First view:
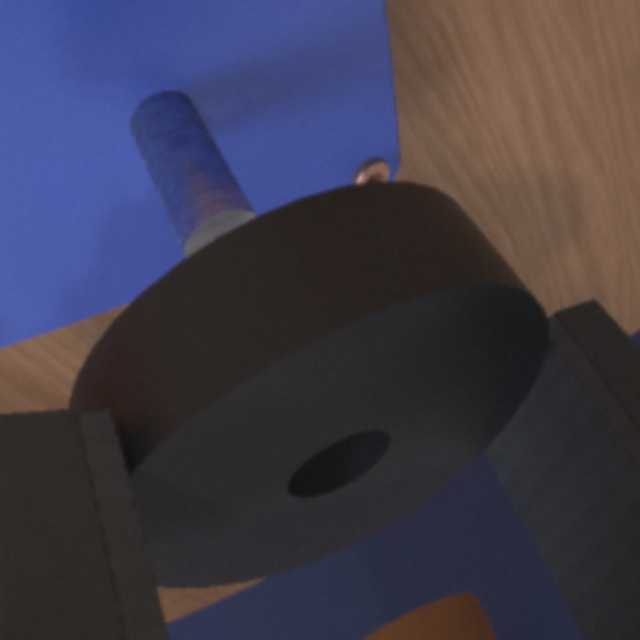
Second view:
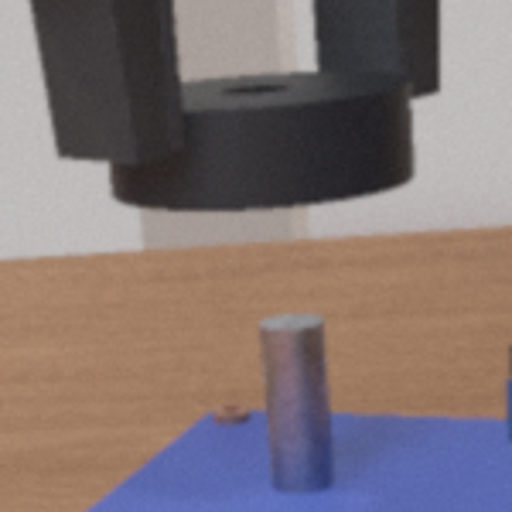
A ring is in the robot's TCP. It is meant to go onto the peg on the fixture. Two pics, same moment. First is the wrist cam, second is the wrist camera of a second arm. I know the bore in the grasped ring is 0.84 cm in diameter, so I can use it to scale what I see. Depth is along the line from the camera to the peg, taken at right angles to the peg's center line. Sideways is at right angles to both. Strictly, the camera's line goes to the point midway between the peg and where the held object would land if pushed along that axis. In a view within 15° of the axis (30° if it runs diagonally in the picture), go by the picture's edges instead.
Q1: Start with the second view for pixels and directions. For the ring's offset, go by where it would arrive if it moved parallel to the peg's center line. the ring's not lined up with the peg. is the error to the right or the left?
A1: to the left

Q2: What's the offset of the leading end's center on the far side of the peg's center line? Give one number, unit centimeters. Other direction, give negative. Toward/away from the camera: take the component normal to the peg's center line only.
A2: 0.10

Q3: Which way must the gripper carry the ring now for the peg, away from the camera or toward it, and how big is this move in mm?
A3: Toward the camera, 1.0 mm.
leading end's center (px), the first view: (285, 355)
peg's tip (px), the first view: (223, 240)
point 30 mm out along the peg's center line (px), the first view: (339, 492)
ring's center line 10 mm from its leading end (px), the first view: (331, 448)
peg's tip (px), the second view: (291, 321)
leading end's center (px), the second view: (261, 185)
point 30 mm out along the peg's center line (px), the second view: (273, 80)
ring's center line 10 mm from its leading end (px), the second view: (256, 103)
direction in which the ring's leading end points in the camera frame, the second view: [0.08, 0.98, 0.20]
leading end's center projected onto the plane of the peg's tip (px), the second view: (272, 321)
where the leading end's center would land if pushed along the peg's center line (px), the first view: (220, 223)
